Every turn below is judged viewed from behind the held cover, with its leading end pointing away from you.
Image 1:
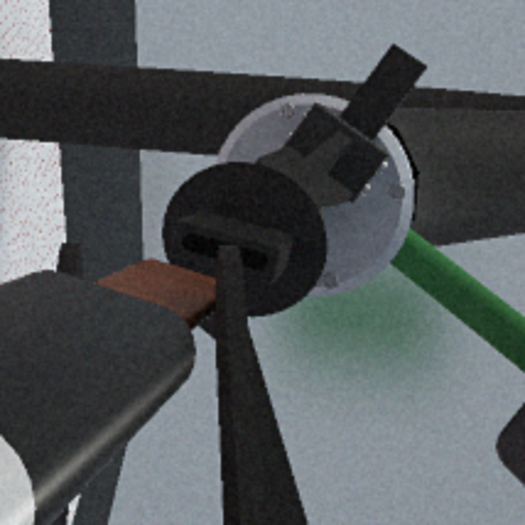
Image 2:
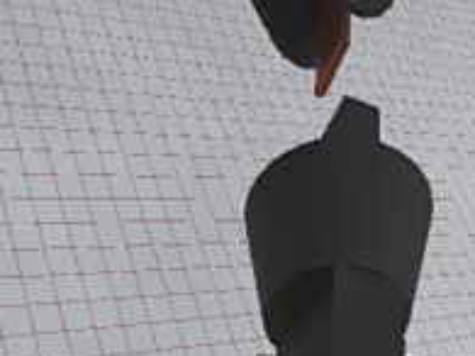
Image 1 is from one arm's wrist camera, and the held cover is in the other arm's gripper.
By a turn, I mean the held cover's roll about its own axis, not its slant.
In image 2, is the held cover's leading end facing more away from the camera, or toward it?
away

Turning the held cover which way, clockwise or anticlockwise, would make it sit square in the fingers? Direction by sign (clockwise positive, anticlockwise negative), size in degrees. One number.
-23

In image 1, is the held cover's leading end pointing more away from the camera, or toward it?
toward
